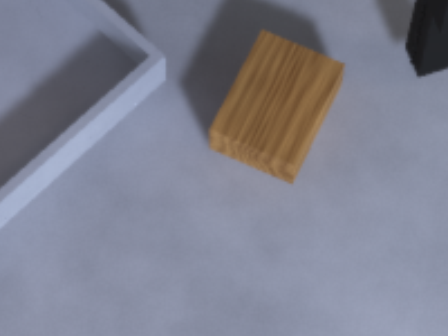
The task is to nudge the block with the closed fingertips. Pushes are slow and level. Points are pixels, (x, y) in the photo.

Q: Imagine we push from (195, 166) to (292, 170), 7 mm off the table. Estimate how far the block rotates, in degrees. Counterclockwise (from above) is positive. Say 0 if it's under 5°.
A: 19
